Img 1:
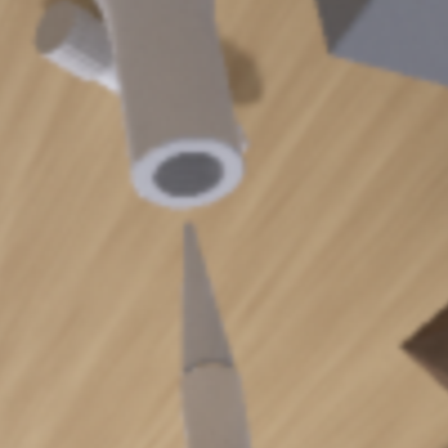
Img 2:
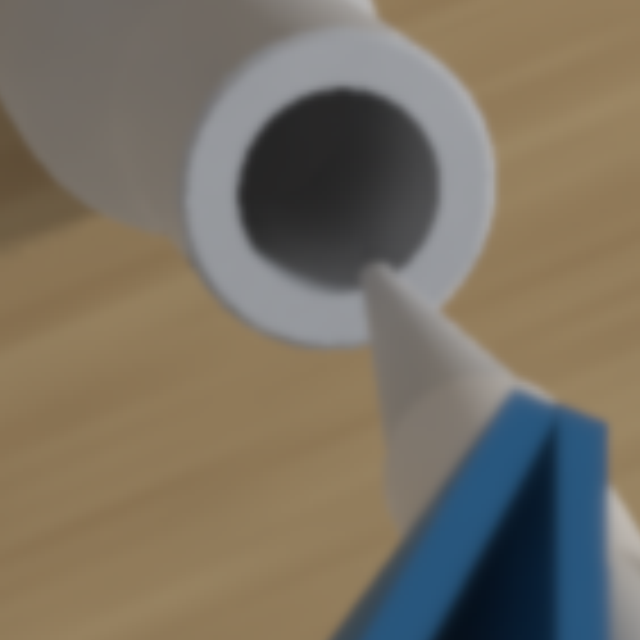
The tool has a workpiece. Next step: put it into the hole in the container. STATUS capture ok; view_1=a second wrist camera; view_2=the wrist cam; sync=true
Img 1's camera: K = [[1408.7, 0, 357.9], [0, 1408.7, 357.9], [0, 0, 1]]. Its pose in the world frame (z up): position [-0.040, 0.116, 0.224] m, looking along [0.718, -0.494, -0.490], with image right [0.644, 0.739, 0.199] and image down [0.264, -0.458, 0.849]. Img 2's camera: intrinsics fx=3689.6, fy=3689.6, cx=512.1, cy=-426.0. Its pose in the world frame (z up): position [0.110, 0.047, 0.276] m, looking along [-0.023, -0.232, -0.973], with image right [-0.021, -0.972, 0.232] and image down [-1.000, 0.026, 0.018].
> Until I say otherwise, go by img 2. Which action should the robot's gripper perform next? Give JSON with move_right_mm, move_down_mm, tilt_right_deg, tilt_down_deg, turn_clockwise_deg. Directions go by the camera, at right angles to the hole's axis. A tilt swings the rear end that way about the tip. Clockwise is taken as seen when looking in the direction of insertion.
{"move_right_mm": 0.2, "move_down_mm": -2.2, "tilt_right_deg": 2, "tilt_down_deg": -5, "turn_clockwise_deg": 0}
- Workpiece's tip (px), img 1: (188, 225)
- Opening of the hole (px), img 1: (189, 175)
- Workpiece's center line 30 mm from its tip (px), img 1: (214, 413)
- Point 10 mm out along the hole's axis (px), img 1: (199, 233)
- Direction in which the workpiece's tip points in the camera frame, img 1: [-0.17, -0.80, 0.57]
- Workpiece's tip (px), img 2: (376, 277)
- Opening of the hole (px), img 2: (339, 190)
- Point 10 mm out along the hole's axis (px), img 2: (380, 230)
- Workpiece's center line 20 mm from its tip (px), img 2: (455, 423)
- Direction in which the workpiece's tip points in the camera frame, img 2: [-0.19, -0.11, 0.98]
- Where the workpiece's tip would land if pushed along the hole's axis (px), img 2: (336, 236)
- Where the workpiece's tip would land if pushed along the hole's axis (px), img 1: (178, 168)
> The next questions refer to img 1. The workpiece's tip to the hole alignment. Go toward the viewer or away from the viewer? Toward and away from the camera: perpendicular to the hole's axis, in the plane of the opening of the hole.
Away
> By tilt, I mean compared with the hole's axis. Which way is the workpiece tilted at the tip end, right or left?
Right
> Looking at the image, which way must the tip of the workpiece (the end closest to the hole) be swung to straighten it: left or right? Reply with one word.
left
